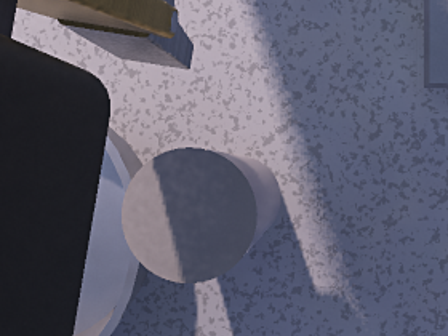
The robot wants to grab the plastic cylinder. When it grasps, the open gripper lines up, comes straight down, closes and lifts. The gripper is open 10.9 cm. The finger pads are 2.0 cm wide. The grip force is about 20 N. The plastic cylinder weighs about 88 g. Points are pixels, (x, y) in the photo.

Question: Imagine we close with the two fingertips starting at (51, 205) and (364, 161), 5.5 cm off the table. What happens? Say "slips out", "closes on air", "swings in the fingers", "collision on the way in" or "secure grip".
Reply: secure grip
